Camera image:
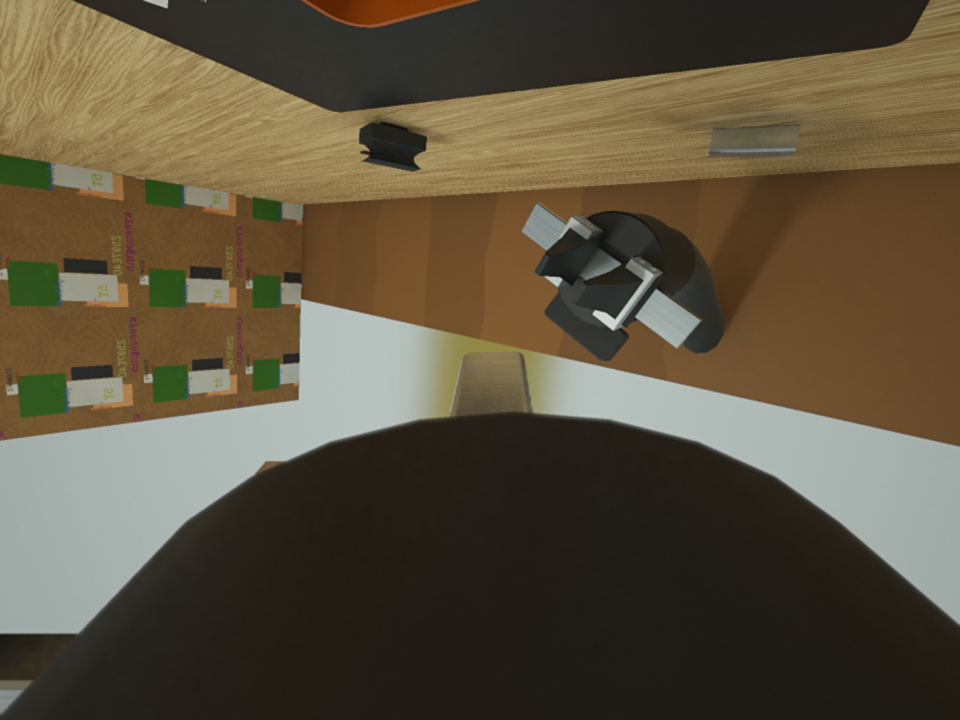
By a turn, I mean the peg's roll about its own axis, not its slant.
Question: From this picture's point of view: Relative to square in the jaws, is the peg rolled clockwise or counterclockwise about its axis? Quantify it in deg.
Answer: 2 degrees counterclockwise
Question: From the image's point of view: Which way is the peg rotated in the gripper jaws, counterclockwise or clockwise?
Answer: Counterclockwise
